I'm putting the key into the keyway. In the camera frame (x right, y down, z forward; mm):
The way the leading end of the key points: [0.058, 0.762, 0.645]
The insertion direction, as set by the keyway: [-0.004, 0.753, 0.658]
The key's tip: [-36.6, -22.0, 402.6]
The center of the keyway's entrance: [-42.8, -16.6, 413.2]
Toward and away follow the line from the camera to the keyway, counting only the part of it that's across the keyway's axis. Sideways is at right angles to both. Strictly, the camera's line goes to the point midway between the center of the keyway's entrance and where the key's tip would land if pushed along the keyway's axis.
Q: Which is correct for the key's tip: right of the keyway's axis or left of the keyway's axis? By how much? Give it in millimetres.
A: right, 5.6 mm

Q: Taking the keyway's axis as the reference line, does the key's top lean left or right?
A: left

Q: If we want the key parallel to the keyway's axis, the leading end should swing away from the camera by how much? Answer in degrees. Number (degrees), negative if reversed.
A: 1

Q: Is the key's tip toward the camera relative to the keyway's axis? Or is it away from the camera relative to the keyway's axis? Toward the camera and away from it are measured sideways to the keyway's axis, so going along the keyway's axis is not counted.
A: toward
